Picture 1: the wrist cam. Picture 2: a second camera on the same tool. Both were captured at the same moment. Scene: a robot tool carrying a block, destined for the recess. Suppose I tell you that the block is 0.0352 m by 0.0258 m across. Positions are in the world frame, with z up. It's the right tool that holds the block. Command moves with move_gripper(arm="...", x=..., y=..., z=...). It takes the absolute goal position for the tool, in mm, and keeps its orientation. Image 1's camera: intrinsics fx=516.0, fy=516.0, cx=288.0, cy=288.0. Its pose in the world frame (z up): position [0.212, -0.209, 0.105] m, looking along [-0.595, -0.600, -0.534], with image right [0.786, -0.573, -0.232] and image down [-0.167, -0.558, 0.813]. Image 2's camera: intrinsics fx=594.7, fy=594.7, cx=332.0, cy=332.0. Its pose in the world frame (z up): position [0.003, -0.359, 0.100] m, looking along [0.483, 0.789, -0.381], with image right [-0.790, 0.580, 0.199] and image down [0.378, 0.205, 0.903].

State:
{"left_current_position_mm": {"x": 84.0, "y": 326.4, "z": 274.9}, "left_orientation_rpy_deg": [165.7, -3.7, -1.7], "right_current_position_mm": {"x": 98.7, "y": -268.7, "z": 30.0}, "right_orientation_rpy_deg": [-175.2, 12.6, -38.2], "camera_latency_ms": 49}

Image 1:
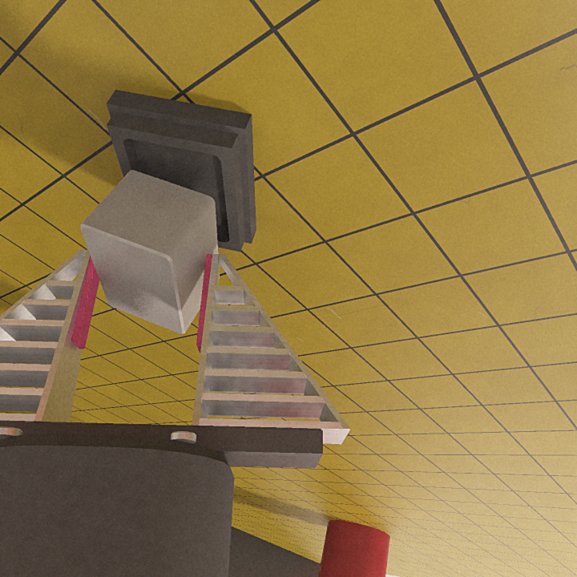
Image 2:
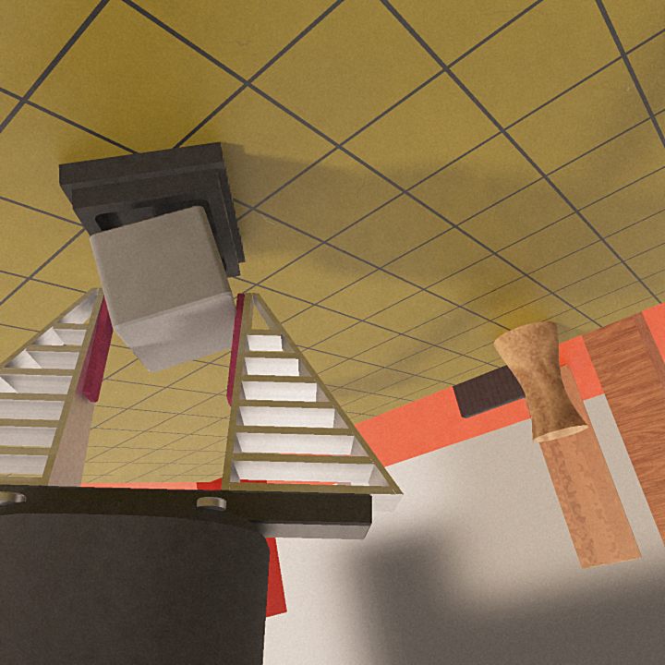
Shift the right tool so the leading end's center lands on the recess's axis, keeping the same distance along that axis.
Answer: move_gripper(arm="right", x=102.5, y=-263.0, z=30.0)
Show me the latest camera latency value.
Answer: 49 ms
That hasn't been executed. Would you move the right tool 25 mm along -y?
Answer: move_gripper(arm="right", x=98.7, y=-293.7, z=30.0)
